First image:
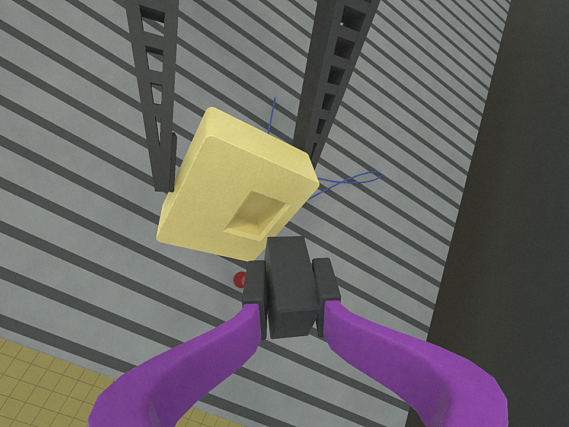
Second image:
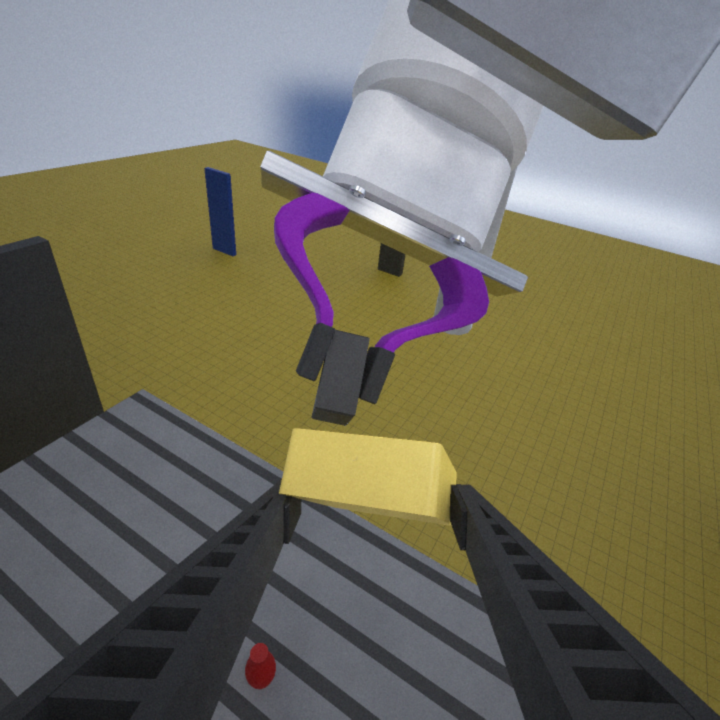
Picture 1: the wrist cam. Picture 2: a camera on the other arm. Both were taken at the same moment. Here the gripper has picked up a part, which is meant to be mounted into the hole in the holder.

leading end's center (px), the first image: [282, 252]
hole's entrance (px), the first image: [256, 218]
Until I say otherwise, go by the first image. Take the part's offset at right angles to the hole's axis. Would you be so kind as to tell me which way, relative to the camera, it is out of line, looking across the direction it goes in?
Away from the camera
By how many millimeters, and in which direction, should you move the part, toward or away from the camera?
9.2 mm toward the camera
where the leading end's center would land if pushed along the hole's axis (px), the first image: [278, 232]
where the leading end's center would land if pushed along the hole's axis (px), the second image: [326, 447]
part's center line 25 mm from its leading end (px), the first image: [294, 322]
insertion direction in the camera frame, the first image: [-0.16, -0.72, 0.68]
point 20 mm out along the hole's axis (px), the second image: [368, 384]
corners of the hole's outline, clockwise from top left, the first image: [253, 194], [286, 206], [259, 238], [227, 230]
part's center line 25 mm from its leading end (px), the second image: [347, 344]
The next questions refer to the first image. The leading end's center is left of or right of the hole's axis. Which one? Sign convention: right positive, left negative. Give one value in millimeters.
+6.9
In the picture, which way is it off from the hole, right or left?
right
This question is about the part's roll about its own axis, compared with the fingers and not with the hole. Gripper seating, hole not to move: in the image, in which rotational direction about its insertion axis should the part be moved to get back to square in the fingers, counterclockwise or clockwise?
Counterclockwise
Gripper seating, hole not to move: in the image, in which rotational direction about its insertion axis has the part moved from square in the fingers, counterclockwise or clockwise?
Clockwise
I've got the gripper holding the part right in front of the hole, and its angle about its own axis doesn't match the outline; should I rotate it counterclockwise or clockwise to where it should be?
Rotate it 25° clockwise.
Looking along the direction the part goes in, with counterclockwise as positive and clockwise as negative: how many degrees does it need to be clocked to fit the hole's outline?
-25°
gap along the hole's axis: 9.2 mm
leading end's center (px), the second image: [331, 418]
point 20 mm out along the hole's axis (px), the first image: [262, 267]
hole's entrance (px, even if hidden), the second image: [357, 449]
